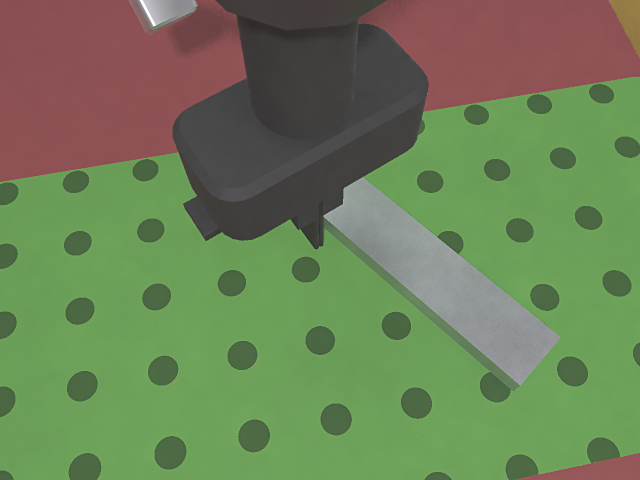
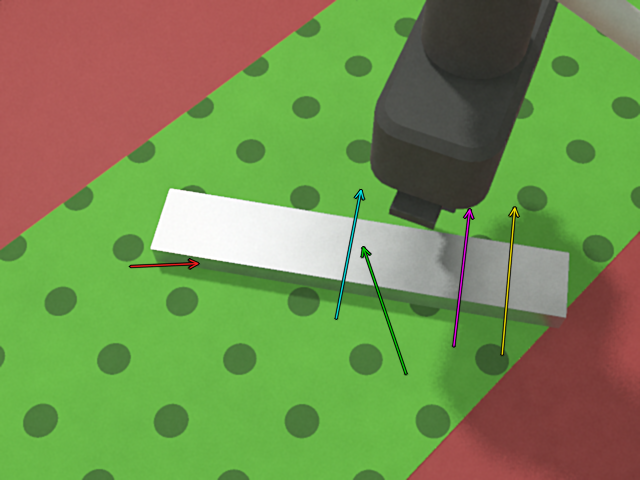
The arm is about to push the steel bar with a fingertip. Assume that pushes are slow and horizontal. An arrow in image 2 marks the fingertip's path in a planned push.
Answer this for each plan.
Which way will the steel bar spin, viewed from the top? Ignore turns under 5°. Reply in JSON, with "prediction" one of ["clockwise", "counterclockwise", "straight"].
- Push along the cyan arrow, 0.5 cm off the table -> {"prediction": "clockwise"}
